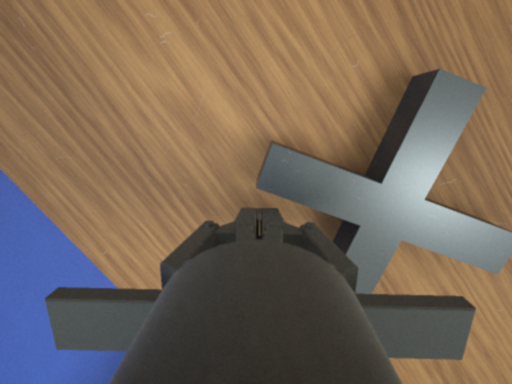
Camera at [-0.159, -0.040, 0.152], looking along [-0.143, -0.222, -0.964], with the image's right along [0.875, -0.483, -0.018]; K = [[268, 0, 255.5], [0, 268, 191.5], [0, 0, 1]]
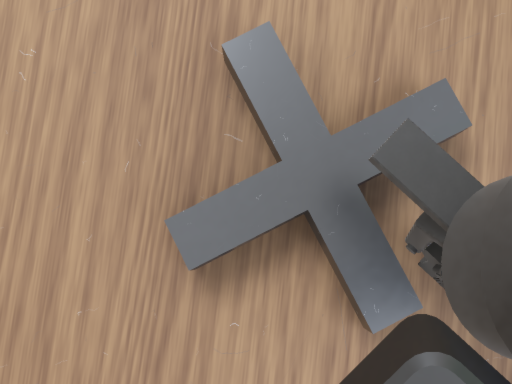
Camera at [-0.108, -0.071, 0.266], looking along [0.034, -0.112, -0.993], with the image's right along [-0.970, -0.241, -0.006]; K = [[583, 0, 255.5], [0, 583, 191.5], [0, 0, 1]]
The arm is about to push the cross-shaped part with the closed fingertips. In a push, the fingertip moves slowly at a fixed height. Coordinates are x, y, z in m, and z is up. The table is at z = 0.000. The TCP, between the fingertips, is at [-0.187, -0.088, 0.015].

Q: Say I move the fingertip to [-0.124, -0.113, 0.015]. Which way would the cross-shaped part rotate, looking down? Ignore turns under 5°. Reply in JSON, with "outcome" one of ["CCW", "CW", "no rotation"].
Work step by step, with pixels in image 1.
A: The push goes from [259, 223] to [384, 208].
In image 1, it goes mostly right.
The center of mass is at [382, 206].
The push's line passes through the center of mass.
Pushing right, through the center of mass, slides it with almost no turn.
Answer: {"outcome": "no rotation"}
